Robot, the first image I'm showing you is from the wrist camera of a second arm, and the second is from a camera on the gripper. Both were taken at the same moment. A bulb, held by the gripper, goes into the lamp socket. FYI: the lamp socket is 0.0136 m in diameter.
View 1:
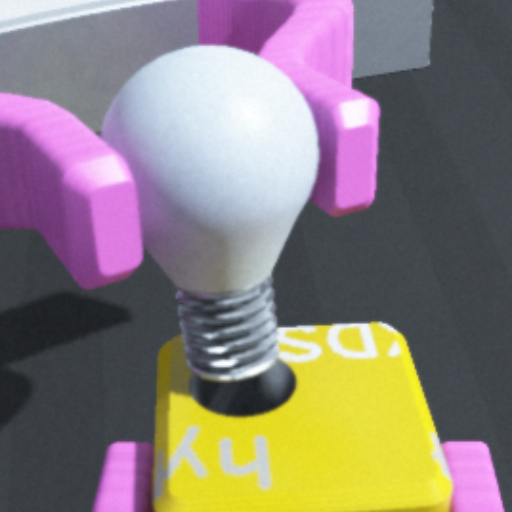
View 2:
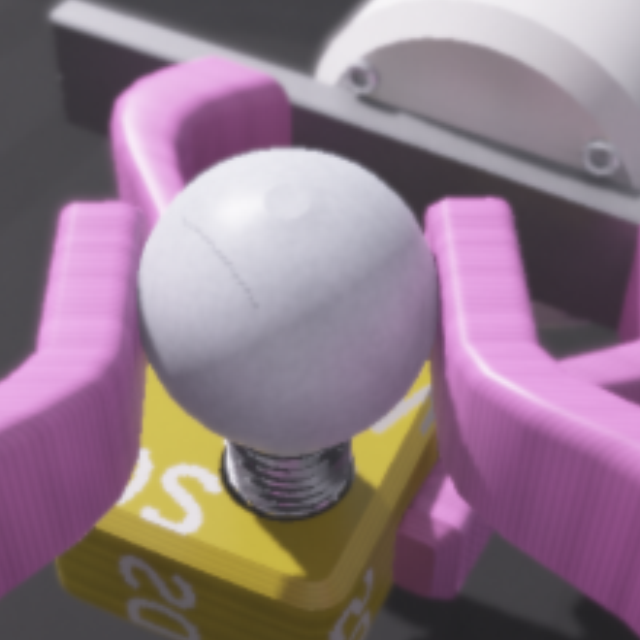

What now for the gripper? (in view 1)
Tilt the bulb's tail end 4° to the right and 7° nearer to the camera, pivoting on its leading end. Shift the bulb 1.1 mm to the right and 1.7 mm nearer to the camera. Then slide it straight in.
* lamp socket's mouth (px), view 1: (242, 382)
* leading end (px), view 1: (233, 359)
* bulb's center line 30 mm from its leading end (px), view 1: (204, 125)
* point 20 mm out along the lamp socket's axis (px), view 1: (236, 242)
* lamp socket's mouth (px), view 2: (287, 466)
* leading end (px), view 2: (289, 466)
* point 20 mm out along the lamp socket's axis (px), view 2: (285, 326)
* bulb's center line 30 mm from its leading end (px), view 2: (287, 274)
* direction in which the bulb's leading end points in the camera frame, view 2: [0.00, 0.68, 0.74]
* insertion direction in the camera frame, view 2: [0.01, 0.77, 0.63]
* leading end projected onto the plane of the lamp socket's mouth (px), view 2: (289, 482)
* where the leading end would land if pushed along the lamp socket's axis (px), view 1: (233, 375)
